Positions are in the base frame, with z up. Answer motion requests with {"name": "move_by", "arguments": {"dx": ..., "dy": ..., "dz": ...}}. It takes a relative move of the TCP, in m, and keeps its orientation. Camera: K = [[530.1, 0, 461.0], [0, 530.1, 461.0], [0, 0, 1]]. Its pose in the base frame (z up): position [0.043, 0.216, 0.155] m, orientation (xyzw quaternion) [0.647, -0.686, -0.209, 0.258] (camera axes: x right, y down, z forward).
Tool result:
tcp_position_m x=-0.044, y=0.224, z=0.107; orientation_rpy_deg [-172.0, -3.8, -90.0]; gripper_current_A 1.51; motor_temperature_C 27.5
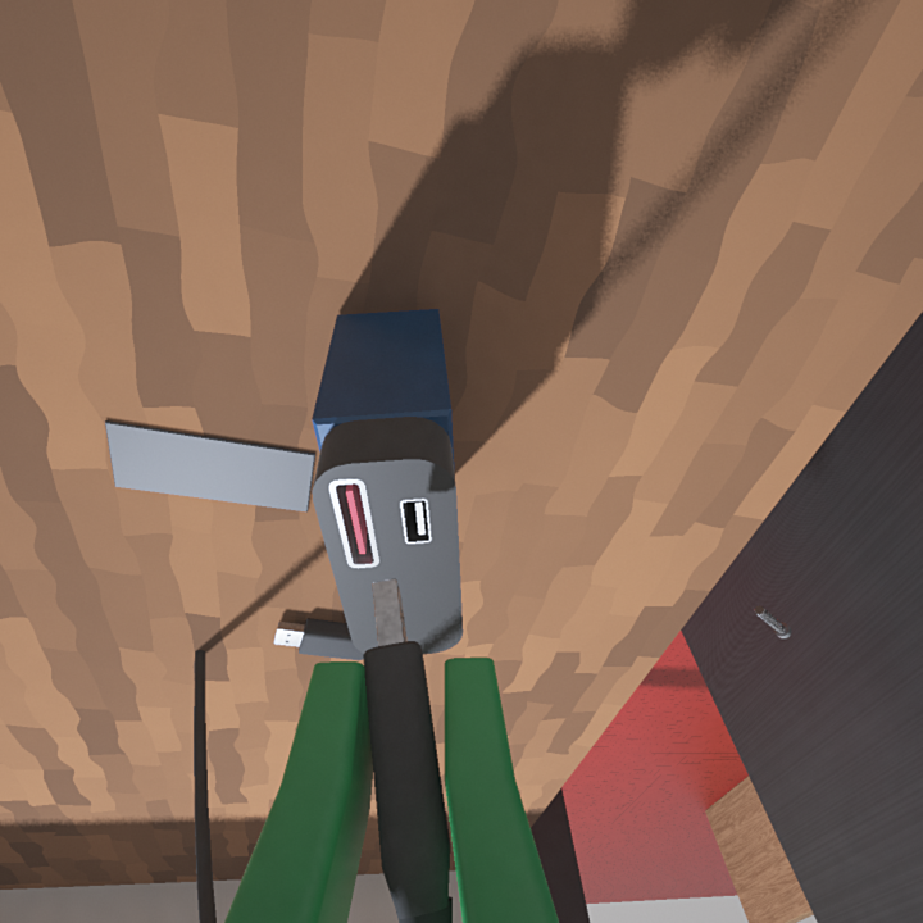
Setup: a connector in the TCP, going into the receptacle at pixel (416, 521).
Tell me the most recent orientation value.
[-172.0, -3.8, -90.0]
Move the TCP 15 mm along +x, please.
{"name": "move_by", "arguments": {"dx": 0.015, "dy": 0.000, "dz": 0.000}}
